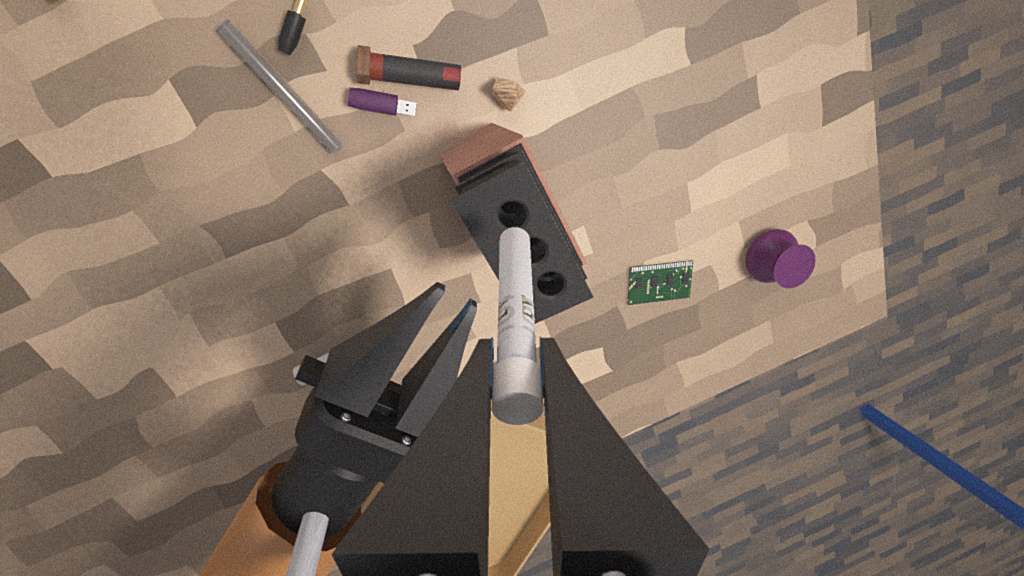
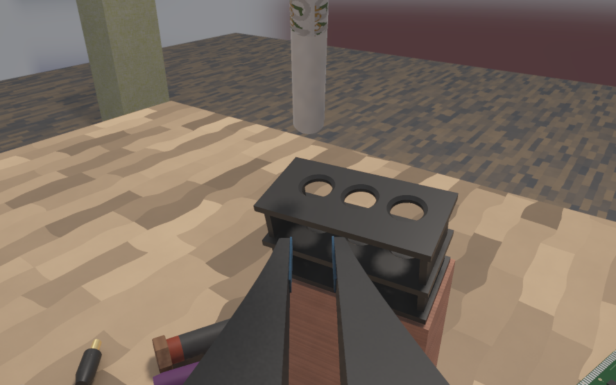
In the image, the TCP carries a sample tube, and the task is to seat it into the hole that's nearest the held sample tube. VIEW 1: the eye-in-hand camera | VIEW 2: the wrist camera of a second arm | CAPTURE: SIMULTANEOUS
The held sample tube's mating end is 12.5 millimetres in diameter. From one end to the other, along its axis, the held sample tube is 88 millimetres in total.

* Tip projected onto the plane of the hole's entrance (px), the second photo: [316, 184]
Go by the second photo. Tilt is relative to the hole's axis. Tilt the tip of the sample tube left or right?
Right
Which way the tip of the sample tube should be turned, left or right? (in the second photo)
It should be turned to the right.
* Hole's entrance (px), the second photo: [316, 185]
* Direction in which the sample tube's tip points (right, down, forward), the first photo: [-0.01, -0.63, 0.78]
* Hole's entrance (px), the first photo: [512, 216]
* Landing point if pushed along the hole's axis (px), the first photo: [513, 213]
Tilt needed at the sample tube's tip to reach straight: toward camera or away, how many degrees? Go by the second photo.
Toward, 10°
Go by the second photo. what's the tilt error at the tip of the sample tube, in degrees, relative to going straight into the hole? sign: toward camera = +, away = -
-10°
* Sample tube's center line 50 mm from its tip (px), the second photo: [308, 8]
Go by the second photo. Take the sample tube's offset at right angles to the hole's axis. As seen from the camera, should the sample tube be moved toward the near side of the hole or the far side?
near
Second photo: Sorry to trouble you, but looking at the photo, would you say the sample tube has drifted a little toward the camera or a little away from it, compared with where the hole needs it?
away
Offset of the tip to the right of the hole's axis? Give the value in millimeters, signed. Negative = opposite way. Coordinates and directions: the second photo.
-0.2
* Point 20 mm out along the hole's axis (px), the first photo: [513, 231]
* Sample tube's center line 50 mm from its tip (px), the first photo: [516, 319]
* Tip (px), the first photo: [514, 238]
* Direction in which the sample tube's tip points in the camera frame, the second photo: [0.00, 0.65, 0.76]
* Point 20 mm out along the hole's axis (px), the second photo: [312, 148]
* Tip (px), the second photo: [308, 124]
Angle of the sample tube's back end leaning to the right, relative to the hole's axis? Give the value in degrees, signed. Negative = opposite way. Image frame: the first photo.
-1
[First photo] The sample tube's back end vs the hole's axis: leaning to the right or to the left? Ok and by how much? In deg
Left, 1 degree
